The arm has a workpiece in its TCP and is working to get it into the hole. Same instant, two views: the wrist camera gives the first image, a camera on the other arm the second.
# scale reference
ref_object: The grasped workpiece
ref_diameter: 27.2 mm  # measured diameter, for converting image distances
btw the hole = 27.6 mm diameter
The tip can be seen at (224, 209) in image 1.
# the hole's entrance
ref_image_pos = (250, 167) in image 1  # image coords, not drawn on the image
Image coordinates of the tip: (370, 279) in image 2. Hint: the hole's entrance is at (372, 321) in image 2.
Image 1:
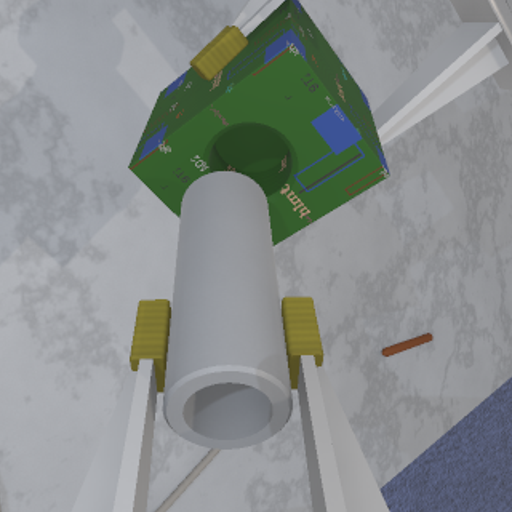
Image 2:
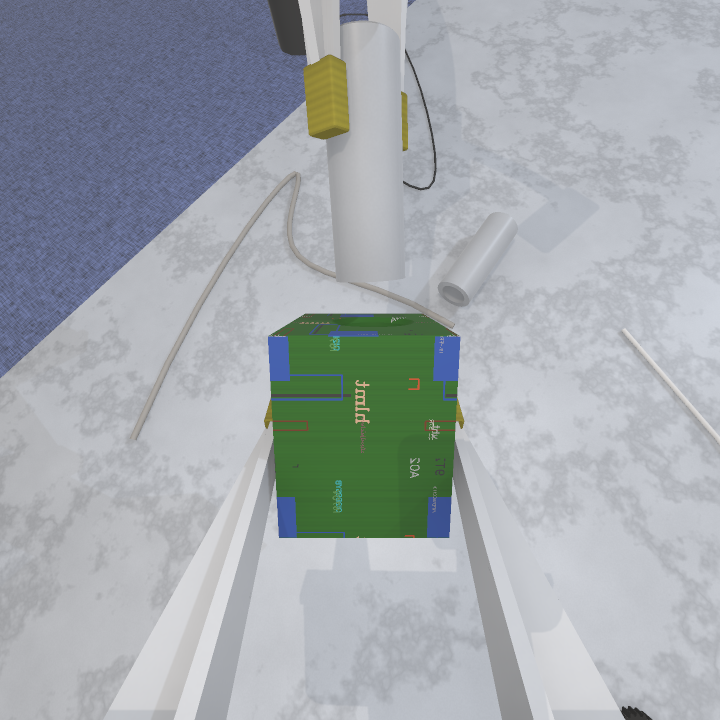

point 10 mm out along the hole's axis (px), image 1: (248, 182)
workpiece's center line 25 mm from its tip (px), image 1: (225, 257)
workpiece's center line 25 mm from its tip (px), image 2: (367, 211)
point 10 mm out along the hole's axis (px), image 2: (372, 294)
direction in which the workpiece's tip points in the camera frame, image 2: [0.05, 0.96, 0.27]
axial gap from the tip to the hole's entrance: 16 mm
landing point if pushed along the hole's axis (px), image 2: (370, 318)
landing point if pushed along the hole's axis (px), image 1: (228, 183)
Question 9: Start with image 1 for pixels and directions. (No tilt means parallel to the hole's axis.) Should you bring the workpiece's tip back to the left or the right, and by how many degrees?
The right, 5°
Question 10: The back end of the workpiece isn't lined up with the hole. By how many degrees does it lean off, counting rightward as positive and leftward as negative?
+5°
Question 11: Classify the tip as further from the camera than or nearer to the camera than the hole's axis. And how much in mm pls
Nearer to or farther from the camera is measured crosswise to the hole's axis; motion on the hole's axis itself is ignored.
7 mm further
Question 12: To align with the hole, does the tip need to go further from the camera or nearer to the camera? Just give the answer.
nearer
